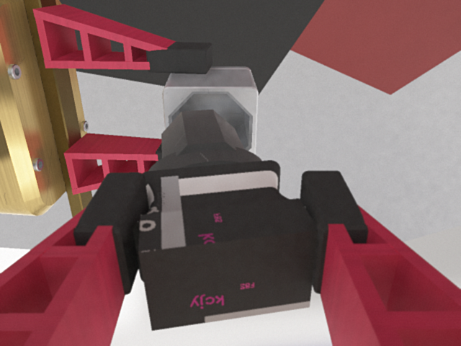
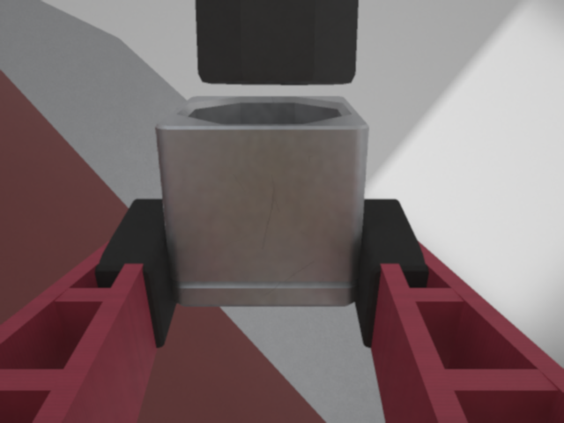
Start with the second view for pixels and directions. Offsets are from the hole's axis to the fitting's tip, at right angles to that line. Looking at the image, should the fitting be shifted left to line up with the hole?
Yes
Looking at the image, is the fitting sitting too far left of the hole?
No
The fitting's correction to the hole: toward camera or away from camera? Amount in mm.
Away from camera, 3.9 mm.
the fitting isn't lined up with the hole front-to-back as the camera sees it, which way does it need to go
back, away from the camera
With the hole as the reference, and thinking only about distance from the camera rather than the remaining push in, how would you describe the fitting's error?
Closer to the camera than the target
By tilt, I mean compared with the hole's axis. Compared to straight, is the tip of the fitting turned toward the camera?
Yes
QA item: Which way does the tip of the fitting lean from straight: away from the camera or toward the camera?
The tip leans 7.9° toward the camera.
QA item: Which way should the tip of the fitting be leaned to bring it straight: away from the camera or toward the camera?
The tip should be leaned 7.9° away from the camera.
